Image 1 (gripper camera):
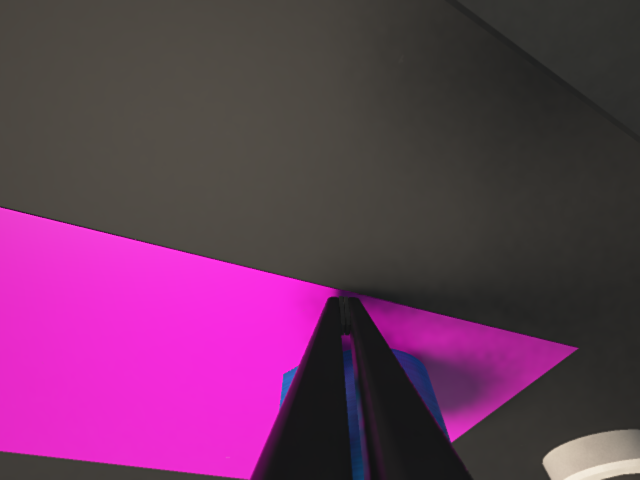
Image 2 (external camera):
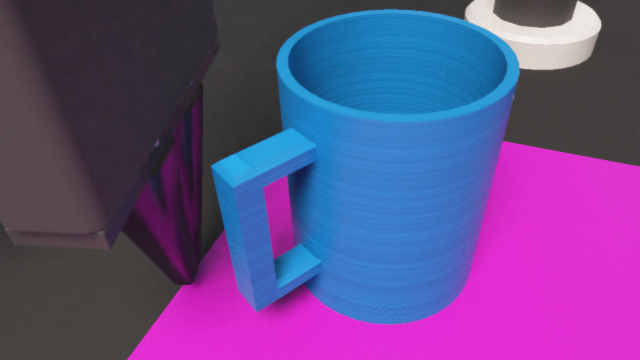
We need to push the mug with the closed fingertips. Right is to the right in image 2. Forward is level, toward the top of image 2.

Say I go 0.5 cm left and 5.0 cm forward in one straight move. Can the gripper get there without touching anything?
Yes
